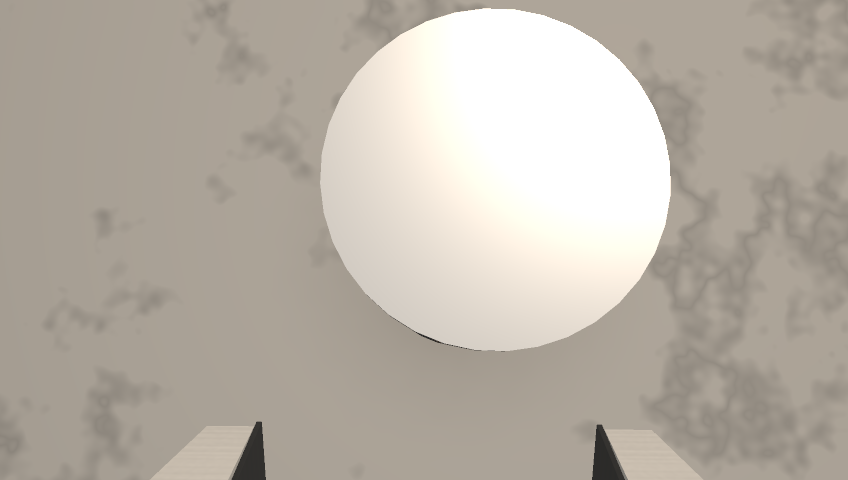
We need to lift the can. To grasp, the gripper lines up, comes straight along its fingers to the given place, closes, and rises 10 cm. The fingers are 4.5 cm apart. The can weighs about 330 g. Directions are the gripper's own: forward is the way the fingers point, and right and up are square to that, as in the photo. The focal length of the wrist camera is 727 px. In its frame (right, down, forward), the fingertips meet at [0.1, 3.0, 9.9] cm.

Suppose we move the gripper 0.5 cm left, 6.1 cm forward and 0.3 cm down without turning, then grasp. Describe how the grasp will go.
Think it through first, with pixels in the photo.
Open fingertips: [302, 306] and [508, 308]
Their height above the table: 9.7 cm
Way in: a finger hits the can at [524, 346].
Answer: A finger hits the can on the way in.
